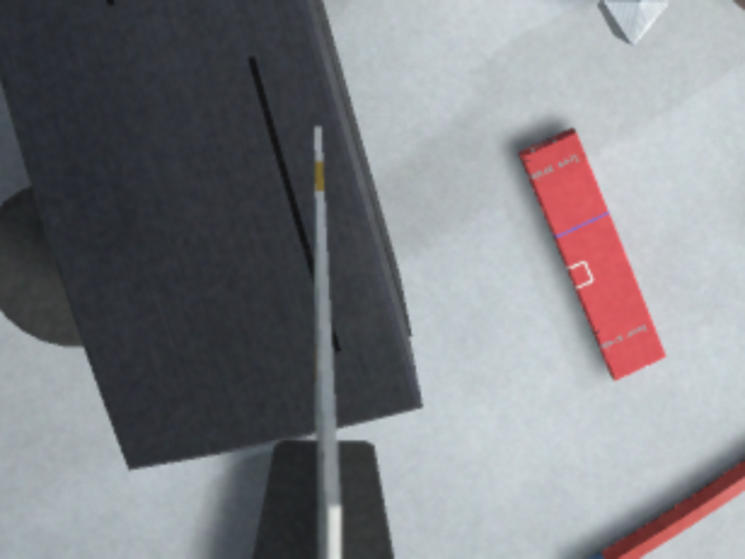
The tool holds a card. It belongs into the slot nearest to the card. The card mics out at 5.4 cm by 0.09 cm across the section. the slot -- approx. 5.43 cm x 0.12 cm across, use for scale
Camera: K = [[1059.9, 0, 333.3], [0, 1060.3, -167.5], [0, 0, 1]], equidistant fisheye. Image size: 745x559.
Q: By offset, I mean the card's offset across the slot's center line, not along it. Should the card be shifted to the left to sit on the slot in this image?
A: Yes
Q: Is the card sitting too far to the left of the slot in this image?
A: No
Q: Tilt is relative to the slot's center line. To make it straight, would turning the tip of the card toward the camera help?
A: No
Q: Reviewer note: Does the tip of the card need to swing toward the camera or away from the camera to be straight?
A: The tip needs to swing 5.5° away from the camera.
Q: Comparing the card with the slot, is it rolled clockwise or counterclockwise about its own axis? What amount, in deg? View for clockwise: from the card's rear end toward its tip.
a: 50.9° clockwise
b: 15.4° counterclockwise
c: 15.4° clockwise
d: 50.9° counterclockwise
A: c
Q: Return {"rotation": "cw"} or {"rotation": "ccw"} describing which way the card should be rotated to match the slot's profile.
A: {"rotation": "ccw"}
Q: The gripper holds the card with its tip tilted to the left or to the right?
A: The tip is tilted to the left.
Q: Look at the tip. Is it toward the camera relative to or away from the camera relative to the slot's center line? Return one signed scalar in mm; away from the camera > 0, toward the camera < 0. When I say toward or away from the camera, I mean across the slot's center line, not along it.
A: +6
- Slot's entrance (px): (294, 209)
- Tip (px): (318, 304)
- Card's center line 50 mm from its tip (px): (323, 509)
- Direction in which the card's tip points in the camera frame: [-0.02, 0.00, 1.00]
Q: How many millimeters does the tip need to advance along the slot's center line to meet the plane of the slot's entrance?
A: Hard to tell when looking along the axis: probably 24 to 43 mm. A side view would settle it.
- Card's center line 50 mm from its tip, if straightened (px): (311, 469)
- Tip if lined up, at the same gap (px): (287, 261)
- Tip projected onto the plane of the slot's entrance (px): (320, 246)
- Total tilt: 5.8°
